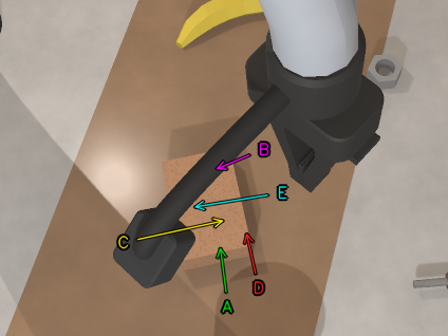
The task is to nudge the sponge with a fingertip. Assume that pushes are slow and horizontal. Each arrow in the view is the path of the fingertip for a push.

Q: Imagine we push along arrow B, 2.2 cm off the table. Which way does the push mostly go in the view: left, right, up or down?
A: left

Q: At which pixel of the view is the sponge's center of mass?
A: [206, 208]

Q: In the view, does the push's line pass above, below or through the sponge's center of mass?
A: Above it

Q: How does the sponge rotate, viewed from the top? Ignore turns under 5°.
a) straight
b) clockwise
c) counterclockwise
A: c
